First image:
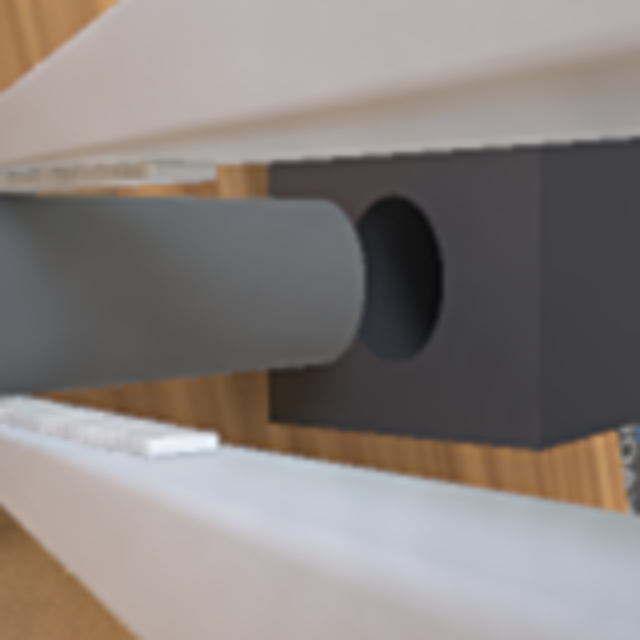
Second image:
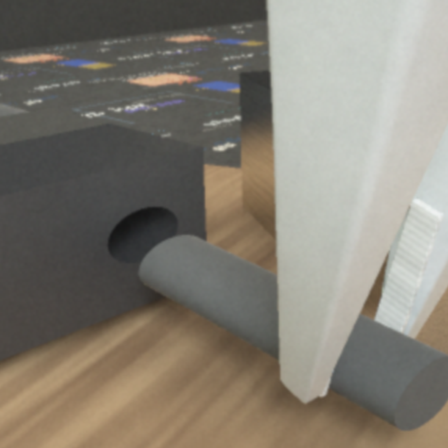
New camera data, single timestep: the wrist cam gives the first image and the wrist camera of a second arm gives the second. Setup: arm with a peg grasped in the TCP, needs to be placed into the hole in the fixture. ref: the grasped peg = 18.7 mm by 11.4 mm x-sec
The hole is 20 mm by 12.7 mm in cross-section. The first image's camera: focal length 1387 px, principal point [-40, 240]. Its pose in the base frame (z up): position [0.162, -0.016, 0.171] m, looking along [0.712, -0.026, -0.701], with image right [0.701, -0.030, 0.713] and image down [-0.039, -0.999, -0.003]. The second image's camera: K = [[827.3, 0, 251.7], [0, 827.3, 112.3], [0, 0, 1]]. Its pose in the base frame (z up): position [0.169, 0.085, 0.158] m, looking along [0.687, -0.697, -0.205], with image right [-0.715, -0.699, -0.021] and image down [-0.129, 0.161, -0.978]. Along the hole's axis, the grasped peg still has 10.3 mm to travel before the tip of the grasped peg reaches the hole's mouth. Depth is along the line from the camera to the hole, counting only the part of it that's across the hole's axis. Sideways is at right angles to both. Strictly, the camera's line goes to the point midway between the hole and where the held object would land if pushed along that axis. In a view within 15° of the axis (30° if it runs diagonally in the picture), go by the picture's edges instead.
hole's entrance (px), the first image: [393, 278]
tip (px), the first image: [320, 281]
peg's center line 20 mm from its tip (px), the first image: [211, 286]
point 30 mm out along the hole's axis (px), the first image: [253, 285]
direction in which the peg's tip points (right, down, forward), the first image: [0.75, 0.00, 0.67]
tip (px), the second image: [172, 261]
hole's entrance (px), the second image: [144, 234]
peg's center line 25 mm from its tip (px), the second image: [250, 301]
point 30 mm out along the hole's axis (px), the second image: [231, 269]
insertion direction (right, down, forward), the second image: [-0.69, -0.13, 0.71]
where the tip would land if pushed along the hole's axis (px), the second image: [145, 249]
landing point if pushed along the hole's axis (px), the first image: [364, 279]

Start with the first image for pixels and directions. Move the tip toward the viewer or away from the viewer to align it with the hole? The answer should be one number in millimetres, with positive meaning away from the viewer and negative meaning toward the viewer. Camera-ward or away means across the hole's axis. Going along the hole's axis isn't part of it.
-4

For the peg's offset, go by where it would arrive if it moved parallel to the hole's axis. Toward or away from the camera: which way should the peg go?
Toward the camera

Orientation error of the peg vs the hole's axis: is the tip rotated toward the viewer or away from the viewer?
toward

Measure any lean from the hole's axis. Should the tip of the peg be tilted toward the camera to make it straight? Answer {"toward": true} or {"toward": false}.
{"toward": false}

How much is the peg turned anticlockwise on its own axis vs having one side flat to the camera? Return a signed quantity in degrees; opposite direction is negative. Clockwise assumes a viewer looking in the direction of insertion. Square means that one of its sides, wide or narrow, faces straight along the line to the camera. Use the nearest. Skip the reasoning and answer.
-3
